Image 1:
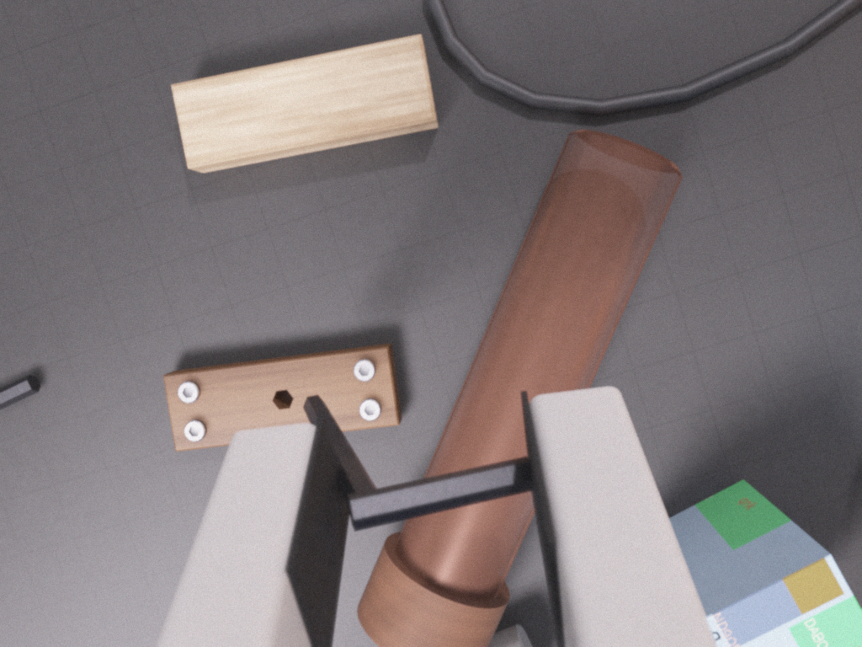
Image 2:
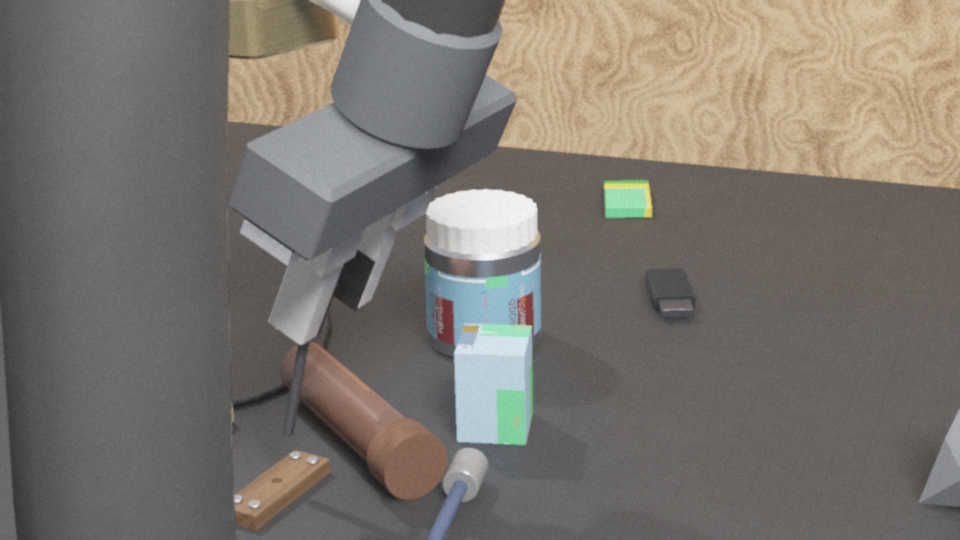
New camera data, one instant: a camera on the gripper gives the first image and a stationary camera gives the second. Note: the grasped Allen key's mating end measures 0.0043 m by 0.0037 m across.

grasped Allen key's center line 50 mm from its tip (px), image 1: [357, 486]
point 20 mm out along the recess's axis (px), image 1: [255, 420]
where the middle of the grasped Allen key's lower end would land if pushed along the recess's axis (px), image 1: [329, 390]
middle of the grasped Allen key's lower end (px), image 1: [313, 404]

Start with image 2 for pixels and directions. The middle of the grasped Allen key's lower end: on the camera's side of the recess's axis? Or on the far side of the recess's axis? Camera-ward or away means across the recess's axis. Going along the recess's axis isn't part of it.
far side

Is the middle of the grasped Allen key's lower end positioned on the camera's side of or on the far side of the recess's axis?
far side
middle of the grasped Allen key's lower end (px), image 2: [287, 434]
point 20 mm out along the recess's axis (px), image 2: [272, 435]
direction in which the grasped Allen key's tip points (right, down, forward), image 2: [-0.18, 0.97, 0.14]

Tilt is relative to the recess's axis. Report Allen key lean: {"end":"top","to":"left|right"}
{"end":"top","to":"right"}
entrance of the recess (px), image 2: [276, 480]

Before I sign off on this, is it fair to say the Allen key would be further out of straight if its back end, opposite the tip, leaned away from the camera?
Yes

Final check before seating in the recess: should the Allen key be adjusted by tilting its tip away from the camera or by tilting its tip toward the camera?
It should be adjusted by tilting its tip 12° away from the camera.
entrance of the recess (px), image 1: [282, 399]
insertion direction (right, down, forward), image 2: [0.02, 0.92, 0.38]
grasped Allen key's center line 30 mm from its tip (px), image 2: [300, 360]
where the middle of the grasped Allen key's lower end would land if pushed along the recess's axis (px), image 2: [290, 468]
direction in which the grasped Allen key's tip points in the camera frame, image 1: [-0.26, -0.11, 0.96]
